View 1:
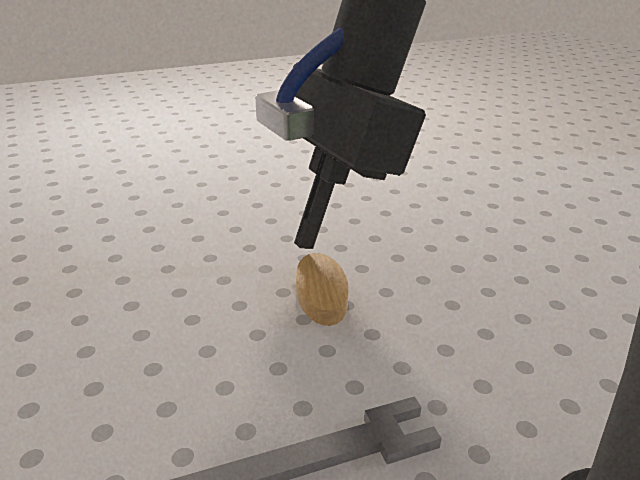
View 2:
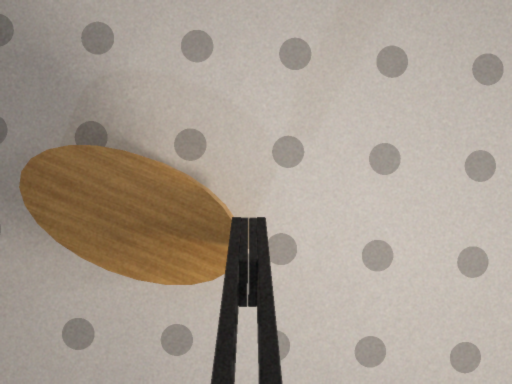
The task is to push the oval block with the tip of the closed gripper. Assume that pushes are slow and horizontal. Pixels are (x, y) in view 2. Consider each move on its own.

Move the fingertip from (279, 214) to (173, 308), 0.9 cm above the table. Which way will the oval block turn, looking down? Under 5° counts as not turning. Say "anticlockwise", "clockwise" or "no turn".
clockwise

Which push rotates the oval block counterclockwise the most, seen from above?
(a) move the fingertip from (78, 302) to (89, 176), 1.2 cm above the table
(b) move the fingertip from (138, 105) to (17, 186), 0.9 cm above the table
(b)

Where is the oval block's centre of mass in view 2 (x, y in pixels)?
(138, 213)

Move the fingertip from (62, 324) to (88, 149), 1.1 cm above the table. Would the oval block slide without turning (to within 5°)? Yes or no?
No

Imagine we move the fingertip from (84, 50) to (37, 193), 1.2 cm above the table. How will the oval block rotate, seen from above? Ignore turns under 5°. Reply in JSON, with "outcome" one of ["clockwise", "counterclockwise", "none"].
{"outcome": "counterclockwise"}

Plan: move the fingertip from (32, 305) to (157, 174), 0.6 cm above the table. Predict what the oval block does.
It slides, and turns clockwise by about 40° (seen from above).

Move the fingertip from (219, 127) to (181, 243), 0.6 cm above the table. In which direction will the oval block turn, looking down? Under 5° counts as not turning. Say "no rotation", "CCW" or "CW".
CW
